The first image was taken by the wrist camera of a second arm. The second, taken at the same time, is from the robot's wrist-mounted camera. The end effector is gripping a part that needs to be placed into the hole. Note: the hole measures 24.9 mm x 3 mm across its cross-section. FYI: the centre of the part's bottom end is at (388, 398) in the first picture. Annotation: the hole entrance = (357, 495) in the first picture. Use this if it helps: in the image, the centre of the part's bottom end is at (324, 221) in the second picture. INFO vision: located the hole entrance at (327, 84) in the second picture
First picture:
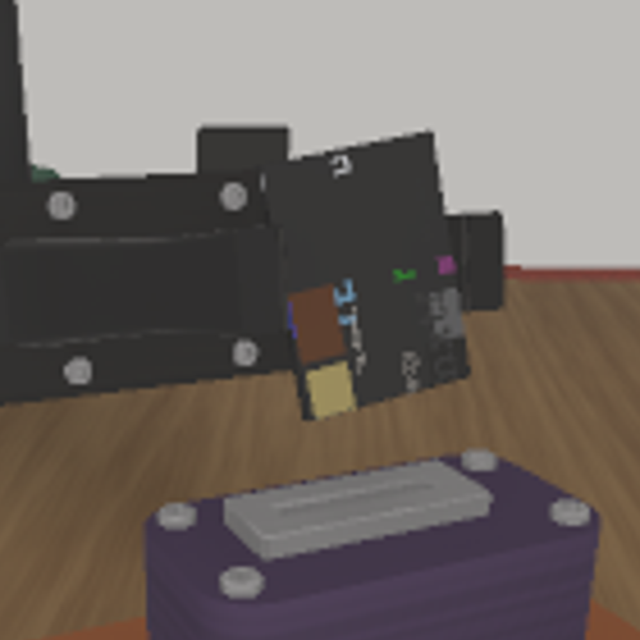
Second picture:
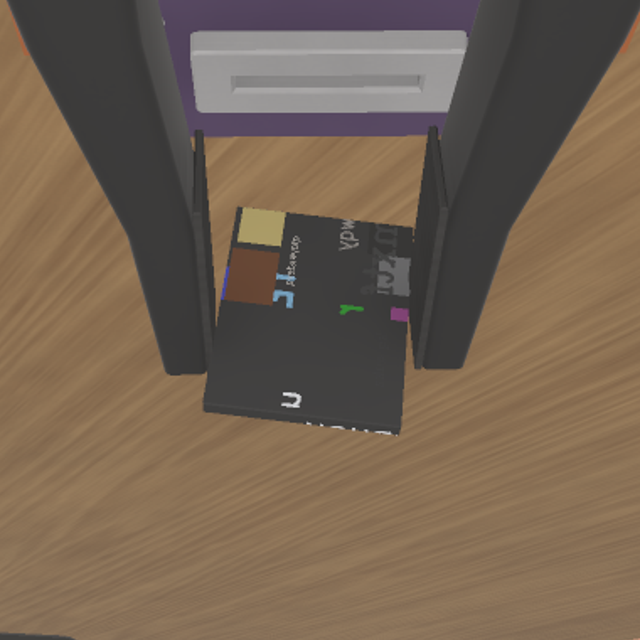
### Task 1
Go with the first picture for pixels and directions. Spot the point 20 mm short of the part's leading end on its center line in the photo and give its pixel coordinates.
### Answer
(361, 245)
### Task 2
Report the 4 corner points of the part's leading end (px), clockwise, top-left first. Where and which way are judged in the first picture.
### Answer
(302, 420), (463, 376), (471, 377), (309, 422)
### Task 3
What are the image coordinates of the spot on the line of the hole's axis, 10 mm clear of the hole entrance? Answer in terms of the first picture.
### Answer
(360, 428)
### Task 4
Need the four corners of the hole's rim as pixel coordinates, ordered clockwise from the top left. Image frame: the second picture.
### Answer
(235, 78), (421, 77), (418, 90), (235, 91)
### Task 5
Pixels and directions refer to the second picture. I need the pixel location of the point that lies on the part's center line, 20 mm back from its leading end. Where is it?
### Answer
(310, 339)
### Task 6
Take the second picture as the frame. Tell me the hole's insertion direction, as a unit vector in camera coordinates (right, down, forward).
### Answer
[-0.01, -0.93, 0.37]
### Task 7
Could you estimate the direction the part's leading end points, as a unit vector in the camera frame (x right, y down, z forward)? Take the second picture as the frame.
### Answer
[0.11, -0.81, 0.58]
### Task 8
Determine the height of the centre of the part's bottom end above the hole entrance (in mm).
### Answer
16.8
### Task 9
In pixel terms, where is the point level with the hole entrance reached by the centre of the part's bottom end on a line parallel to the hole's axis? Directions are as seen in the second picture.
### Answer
(322, 115)
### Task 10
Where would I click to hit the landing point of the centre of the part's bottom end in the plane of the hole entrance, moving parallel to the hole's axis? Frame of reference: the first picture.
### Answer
(382, 515)
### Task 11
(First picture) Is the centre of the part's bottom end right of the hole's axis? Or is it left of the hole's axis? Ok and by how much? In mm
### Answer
3.5 mm right
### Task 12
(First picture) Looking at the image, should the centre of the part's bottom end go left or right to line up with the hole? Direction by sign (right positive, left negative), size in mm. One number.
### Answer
-3.5
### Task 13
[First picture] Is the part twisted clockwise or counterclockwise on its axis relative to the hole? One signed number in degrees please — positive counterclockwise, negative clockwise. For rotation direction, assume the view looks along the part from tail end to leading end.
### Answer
-2
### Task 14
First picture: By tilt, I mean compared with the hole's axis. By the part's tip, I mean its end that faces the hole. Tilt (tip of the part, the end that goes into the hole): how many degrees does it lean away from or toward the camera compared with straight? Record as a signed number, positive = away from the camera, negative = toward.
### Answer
-8°
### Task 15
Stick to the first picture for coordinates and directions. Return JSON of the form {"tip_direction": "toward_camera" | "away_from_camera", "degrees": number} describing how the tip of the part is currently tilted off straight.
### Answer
{"tip_direction": "toward_camera", "degrees": 8}
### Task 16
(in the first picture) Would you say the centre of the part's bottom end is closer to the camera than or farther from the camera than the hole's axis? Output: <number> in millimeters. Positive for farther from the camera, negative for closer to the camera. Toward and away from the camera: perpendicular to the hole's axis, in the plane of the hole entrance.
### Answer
-6.7
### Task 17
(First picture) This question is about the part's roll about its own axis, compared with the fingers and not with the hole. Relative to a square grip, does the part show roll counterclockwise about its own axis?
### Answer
No
